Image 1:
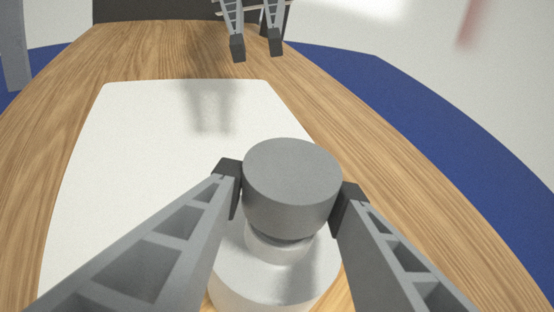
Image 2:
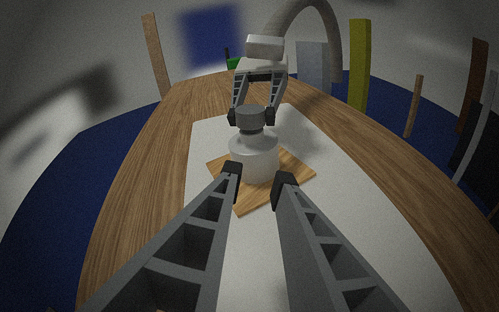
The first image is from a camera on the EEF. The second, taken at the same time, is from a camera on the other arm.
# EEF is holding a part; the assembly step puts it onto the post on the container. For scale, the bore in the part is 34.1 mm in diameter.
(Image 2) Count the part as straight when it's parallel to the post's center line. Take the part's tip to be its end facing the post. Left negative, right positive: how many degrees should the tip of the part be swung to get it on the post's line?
5°
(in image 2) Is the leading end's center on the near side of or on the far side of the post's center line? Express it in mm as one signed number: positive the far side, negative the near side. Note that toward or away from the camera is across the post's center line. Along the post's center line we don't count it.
-1.6
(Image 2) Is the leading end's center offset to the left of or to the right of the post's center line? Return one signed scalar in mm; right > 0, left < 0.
0.4
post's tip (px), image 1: [283, 219]
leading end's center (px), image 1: [286, 202]
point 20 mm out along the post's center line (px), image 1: [293, 187]
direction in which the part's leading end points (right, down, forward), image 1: [-0.11, 0.78, 0.62]
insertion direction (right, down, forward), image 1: [-0.19, 0.78, 0.59]
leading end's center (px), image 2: [250, 123]
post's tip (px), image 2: [251, 129]
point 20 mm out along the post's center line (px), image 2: [249, 115]
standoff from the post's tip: 9.1 mm
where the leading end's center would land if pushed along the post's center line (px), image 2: [251, 130]
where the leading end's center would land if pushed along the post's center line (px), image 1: [281, 216]
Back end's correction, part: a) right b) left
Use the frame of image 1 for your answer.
a
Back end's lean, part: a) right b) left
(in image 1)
b
